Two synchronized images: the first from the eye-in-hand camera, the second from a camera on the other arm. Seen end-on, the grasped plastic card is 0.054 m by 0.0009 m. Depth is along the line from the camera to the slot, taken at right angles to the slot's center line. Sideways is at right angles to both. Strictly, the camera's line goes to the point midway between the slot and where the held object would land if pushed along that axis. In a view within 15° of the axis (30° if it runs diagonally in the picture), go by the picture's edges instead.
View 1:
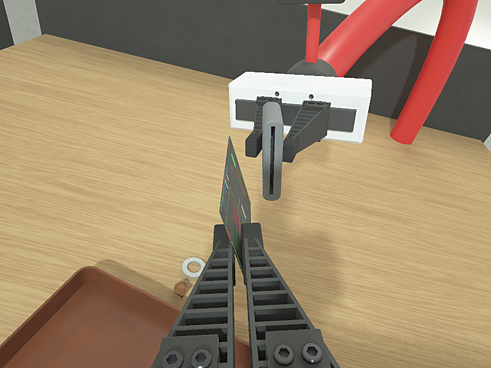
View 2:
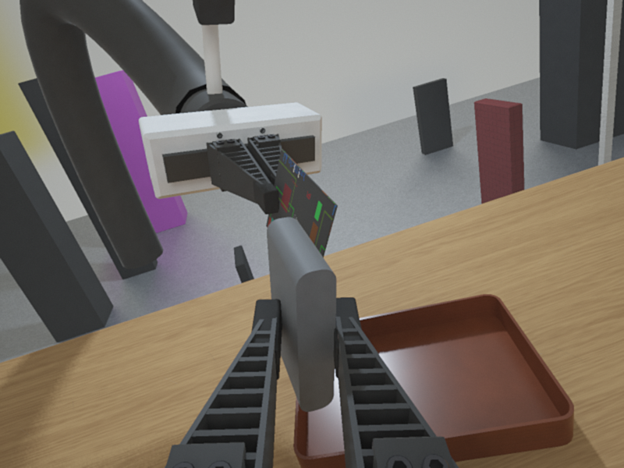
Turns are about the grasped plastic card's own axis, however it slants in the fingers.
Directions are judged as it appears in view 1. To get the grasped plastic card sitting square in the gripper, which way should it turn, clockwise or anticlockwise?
clockwise
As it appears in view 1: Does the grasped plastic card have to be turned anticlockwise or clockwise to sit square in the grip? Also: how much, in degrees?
14° clockwise
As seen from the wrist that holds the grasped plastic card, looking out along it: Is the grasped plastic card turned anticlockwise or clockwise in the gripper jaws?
anticlockwise
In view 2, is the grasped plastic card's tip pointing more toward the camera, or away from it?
toward
